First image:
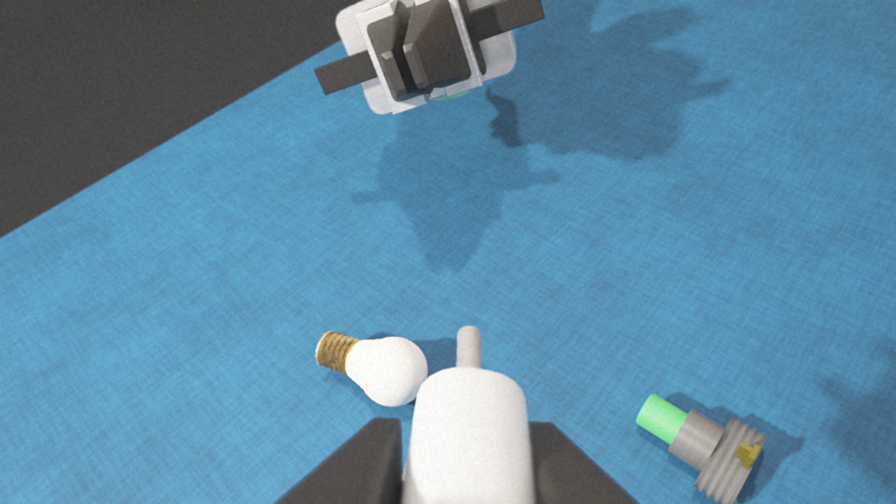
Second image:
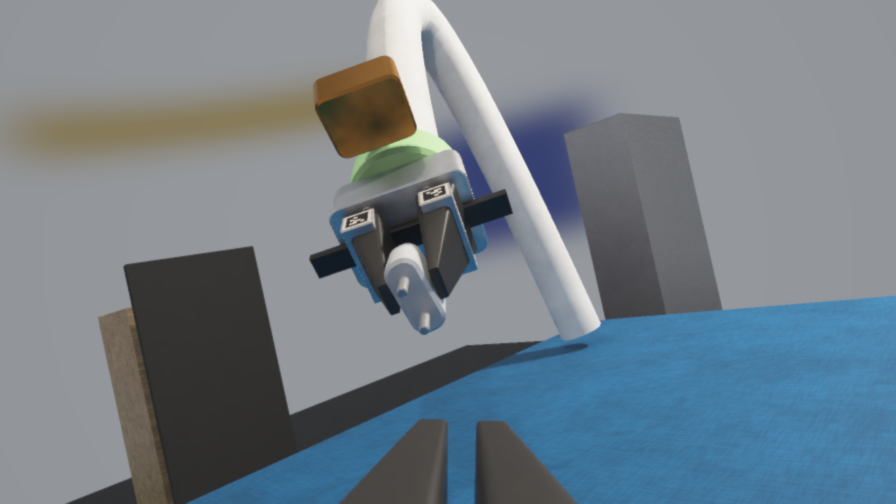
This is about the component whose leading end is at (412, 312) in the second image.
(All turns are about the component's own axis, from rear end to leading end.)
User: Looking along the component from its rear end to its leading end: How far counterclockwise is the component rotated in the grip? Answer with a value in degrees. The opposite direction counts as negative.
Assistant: -9
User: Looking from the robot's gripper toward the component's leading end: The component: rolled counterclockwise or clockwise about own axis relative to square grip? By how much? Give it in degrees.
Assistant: Clockwise, 9 degrees
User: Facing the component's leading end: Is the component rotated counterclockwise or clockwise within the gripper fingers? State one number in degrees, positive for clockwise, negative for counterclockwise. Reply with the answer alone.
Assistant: -9
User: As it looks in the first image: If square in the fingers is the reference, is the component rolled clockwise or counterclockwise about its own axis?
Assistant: Clockwise
